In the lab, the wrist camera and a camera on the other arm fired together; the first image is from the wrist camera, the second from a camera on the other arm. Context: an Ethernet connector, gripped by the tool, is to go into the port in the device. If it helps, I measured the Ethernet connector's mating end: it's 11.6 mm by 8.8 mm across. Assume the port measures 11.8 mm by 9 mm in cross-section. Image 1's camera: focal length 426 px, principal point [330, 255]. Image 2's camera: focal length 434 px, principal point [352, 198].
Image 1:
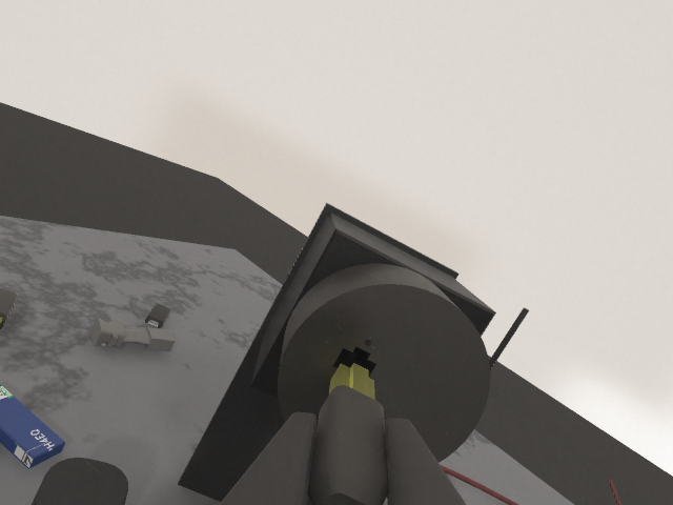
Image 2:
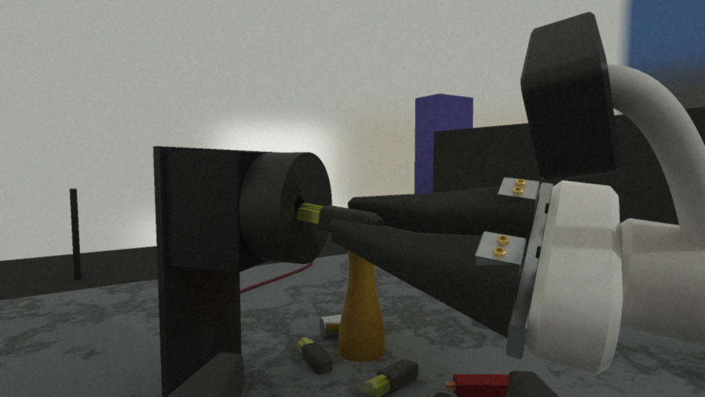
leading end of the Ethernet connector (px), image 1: [352, 379]
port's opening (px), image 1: [354, 365]
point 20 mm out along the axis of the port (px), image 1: [362, 400]
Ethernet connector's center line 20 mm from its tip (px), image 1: [350, 422]
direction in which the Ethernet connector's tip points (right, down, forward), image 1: [0.07, -0.28, 0.96]
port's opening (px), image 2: [299, 206]
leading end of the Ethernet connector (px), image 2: [302, 212]
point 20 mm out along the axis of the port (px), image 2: [330, 207]
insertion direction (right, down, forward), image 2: [-0.93, -0.03, 0.37]
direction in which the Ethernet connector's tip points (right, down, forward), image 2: [-0.89, -0.15, 0.42]
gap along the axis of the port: 2 mm
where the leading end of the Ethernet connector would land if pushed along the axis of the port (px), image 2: [300, 212]
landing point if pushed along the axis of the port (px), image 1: [351, 377]

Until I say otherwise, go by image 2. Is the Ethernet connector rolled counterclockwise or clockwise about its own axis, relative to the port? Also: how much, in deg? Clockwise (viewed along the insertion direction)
counterclockwise, 0.3 deg

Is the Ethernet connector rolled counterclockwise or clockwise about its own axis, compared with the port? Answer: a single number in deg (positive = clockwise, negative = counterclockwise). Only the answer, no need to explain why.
-0.3

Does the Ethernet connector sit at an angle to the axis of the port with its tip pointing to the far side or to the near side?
far side

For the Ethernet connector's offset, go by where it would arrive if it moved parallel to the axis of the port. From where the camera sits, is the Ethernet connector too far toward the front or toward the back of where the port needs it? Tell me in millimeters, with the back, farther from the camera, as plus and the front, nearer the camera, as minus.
+2 mm

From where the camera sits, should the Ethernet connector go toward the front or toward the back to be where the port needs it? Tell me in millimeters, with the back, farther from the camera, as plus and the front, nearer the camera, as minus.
-2 mm

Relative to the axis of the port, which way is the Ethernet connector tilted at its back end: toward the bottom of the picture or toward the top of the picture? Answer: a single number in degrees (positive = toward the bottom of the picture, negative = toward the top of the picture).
7.0

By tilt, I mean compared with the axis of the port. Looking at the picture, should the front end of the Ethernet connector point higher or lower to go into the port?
lower

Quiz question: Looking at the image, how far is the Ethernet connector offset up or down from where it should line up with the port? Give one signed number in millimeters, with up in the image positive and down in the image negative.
-4 mm

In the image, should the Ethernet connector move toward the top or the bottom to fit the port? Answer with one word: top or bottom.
top
